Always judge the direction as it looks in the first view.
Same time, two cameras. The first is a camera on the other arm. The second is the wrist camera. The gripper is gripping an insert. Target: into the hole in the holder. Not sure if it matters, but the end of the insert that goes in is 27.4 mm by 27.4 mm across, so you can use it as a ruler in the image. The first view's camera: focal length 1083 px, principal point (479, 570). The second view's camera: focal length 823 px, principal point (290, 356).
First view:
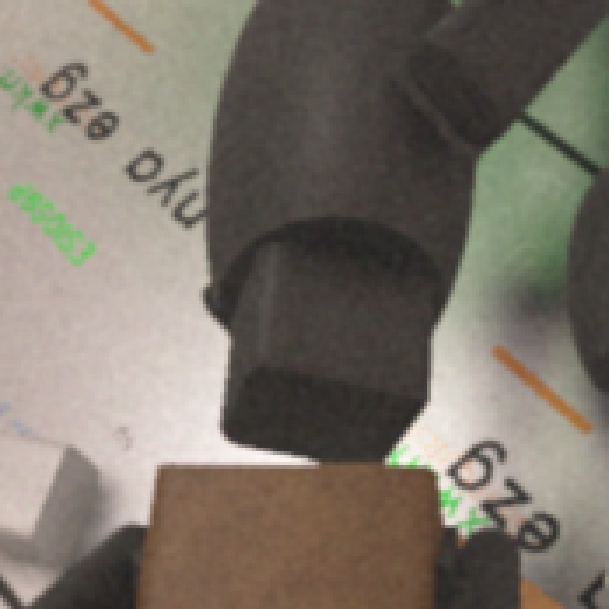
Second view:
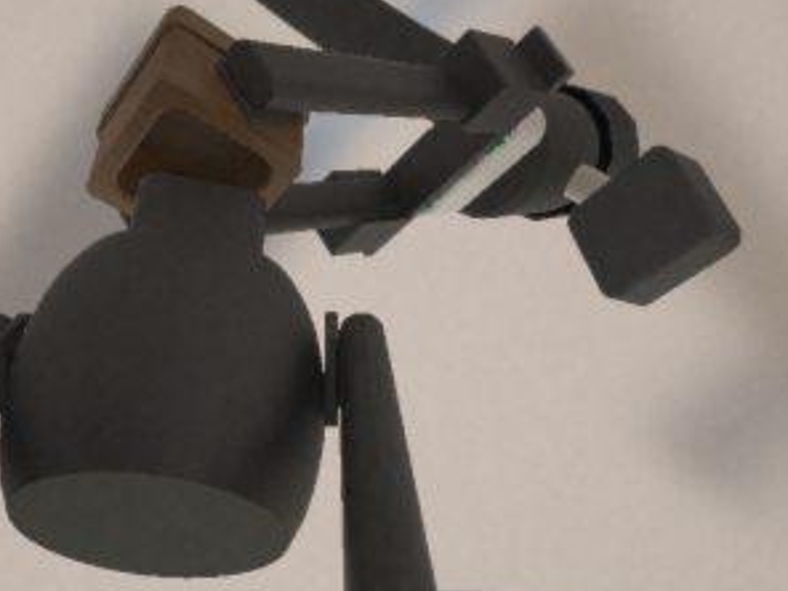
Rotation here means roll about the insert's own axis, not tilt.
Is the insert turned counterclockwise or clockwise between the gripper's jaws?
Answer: Counterclockwise
